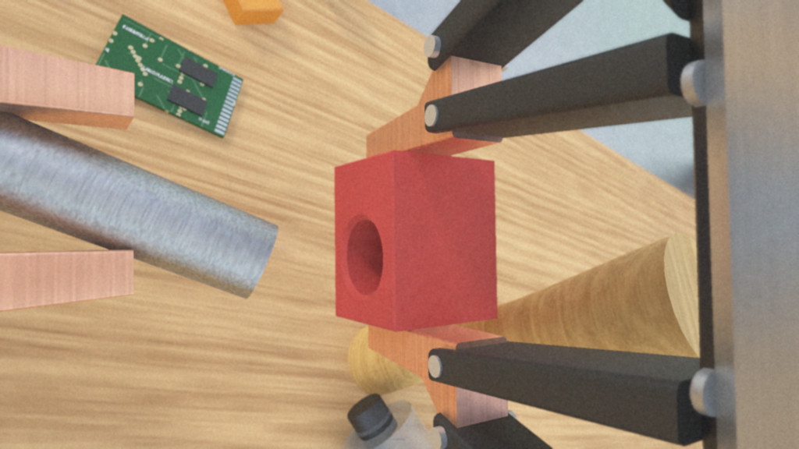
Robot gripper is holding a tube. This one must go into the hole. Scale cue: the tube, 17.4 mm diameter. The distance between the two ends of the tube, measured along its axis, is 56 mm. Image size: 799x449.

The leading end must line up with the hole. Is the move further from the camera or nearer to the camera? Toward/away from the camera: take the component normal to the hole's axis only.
further
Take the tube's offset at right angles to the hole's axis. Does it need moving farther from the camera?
Yes.
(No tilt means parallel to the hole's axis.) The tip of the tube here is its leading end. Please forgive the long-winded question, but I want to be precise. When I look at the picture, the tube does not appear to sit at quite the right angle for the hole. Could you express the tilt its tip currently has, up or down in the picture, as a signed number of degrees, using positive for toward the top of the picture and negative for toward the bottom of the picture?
-24°
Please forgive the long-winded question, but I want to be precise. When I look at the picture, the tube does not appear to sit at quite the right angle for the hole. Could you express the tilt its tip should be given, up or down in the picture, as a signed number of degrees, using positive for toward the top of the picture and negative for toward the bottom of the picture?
+24°
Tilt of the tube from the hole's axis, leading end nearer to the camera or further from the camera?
nearer
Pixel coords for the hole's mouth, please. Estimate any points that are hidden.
(360, 257)
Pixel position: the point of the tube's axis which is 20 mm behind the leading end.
(170, 225)
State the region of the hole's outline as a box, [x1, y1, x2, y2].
[342, 219, 380, 295]
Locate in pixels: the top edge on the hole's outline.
(359, 219)
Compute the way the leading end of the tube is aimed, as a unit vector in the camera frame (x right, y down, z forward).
[0.85, 0.39, 0.34]
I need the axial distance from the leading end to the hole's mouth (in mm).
28.5
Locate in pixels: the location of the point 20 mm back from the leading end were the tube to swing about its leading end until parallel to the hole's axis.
(162, 264)
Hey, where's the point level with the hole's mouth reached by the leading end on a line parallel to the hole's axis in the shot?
(372, 257)
